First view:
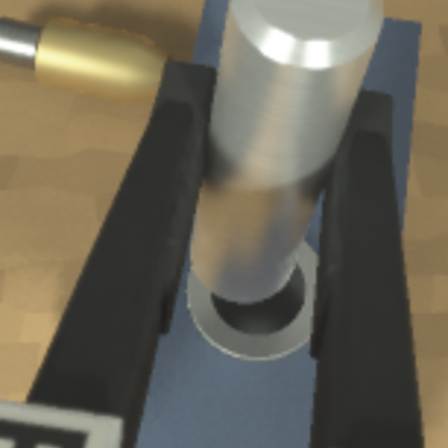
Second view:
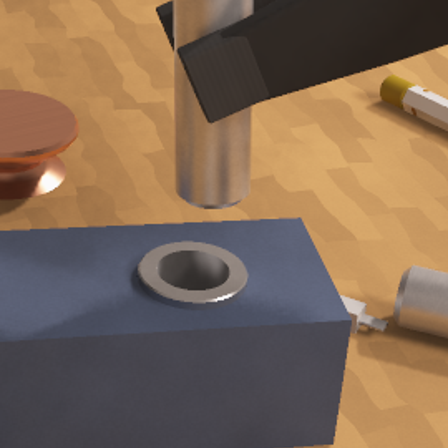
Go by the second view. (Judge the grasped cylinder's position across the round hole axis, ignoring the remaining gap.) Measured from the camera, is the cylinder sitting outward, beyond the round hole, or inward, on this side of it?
Inward
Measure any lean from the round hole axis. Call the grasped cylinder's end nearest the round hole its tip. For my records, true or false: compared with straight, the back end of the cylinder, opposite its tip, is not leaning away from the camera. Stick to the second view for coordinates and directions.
False
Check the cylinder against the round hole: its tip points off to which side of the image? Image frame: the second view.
Right
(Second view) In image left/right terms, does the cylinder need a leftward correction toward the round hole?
Yes
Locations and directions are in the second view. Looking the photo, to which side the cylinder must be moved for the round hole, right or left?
Left
